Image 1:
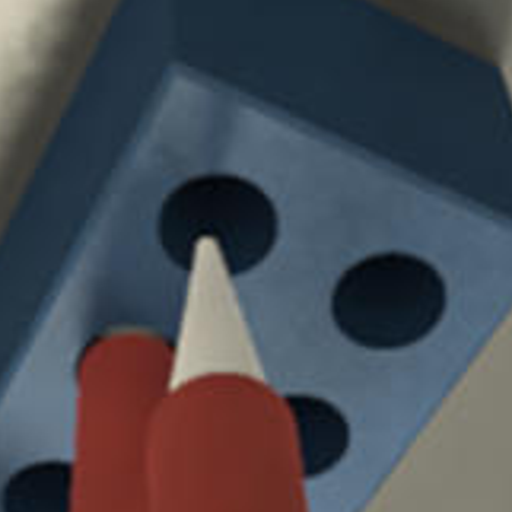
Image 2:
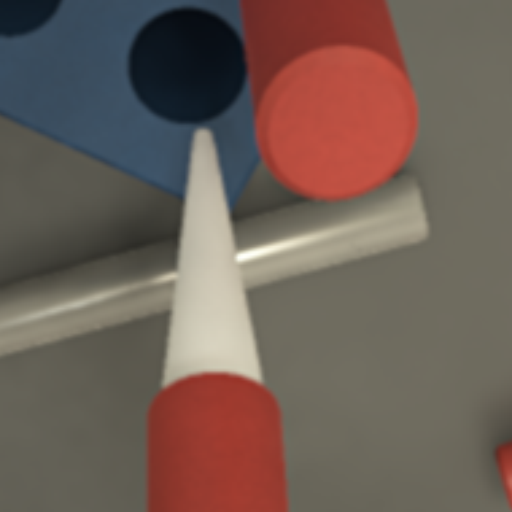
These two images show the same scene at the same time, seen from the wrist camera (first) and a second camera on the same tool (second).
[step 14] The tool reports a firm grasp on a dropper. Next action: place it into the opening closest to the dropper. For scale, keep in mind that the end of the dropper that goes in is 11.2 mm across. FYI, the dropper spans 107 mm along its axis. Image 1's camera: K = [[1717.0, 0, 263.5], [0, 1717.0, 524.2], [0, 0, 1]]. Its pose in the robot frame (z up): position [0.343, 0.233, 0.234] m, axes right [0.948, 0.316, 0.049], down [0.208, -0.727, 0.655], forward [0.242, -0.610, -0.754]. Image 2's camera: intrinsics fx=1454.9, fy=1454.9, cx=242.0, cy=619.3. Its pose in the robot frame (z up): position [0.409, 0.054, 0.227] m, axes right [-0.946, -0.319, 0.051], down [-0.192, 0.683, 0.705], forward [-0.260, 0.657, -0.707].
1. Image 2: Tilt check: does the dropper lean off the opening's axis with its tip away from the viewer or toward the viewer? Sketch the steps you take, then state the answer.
If it were straight, the dropper would be seen about 27° from end-on
It's seen about 36° from end-on
Its rear end leans 36 - 27 = 9° away from the viewer, so its tip points toward the viewer
So: toward

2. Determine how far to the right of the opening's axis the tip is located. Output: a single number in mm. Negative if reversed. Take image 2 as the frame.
1.3

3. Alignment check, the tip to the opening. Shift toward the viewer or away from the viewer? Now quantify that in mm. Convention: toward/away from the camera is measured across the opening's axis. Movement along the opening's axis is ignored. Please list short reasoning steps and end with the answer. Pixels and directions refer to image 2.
Image 2: tip at [203, 136], opening at [187, 67]
Image 1: tip at [207, 246], opening at [218, 227]
Let g be the gap along the axis, d the offset away from image 2's camera, and s the offset to the right in image 2
s ≈ 1.3 mm
In image 2 it looks 8.0 mm out along the axis: 0.41 g + 0.91 d - 0.01 s = 8.0
In image 1 it looks 2.2 mm out along the axis: 0.52 g - 0.86 d + 0.01 s = 2.2
Solving: g = 10.8 mm, d = 4.0 mm
So: toward, 4.0 mm
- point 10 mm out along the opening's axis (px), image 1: [220, 271]
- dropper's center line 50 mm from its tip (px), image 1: [223, 453]
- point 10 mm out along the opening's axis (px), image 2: [189, 103]
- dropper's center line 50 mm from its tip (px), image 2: [215, 441]
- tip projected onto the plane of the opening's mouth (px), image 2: [200, 96]
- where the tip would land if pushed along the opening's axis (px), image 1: [205, 200]

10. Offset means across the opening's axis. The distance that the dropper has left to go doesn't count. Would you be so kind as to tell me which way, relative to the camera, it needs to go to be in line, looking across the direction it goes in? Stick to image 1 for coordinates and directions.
Away from the camera

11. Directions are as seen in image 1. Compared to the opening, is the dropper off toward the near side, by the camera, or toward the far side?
Toward the near side, 3.9 mm.

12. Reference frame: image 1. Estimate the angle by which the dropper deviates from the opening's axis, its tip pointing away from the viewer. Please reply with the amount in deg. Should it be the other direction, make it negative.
10
